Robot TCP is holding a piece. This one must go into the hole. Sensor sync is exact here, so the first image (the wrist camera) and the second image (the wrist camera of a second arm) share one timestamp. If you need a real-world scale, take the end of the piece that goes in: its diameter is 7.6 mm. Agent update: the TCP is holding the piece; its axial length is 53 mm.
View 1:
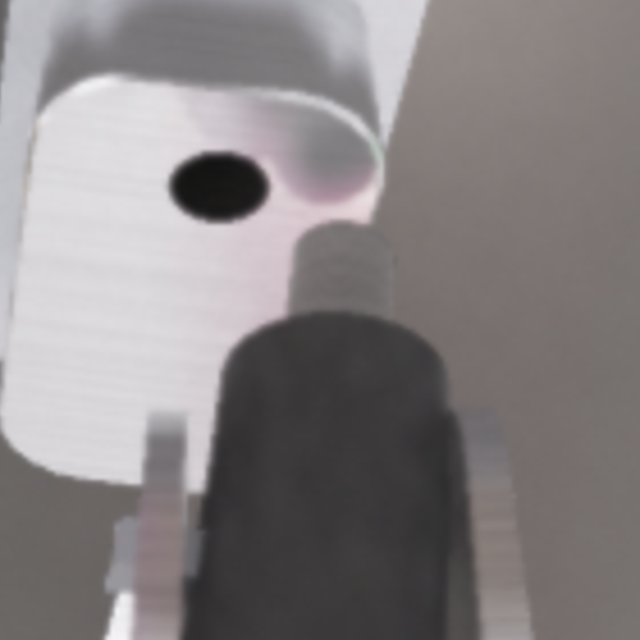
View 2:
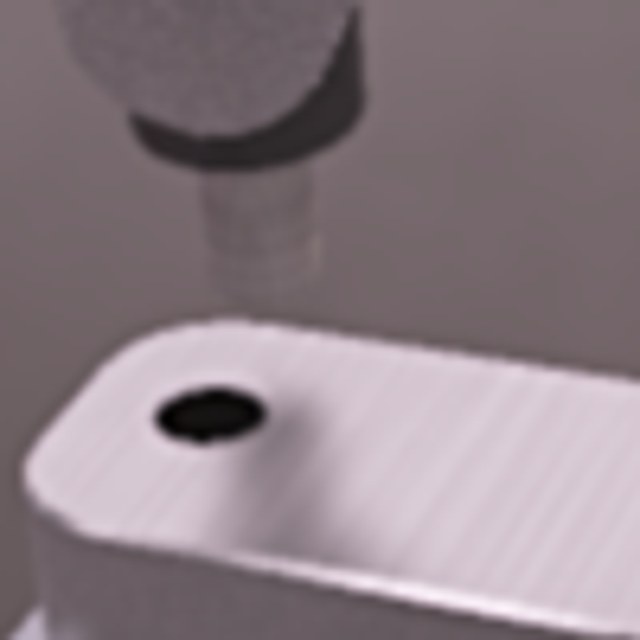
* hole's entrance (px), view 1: (219, 187)
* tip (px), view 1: (343, 253)
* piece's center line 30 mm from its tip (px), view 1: (319, 585)
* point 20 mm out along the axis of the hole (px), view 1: (214, 384)
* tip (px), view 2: (265, 277)
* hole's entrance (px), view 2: (210, 415)
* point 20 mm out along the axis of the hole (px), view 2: (186, 144)
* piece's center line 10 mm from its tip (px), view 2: (252, 151)
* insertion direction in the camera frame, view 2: [0.10, 0.81, 0.58]
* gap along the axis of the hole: 0.54 cm
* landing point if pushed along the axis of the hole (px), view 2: (270, 347)
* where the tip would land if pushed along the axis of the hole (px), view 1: (339, 204)

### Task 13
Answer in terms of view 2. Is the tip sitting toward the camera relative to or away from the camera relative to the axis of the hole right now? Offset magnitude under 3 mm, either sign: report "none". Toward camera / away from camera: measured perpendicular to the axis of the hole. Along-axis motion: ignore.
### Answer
away

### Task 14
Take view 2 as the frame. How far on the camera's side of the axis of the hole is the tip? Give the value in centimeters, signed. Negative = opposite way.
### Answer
-0.82

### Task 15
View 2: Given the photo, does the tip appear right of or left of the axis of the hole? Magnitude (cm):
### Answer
right, 0.45 cm

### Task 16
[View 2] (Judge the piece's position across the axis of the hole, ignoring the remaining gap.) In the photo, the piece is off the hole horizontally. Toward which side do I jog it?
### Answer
The left side
